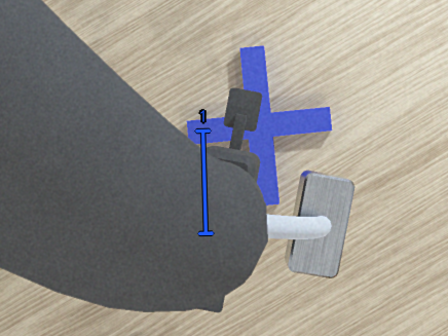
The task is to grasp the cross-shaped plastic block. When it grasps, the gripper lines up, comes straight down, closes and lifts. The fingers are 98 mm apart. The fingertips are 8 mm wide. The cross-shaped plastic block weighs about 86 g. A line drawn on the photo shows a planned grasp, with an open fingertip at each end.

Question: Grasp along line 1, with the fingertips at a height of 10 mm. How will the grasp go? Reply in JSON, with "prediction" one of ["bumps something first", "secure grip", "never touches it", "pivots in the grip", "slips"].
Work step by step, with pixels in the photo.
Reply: Open fingertips: (203, 130) and (205, 233)
Way in: a finger hits the cross-shaped plastic block at (206, 129).
Answer: {"prediction": "bumps something first"}
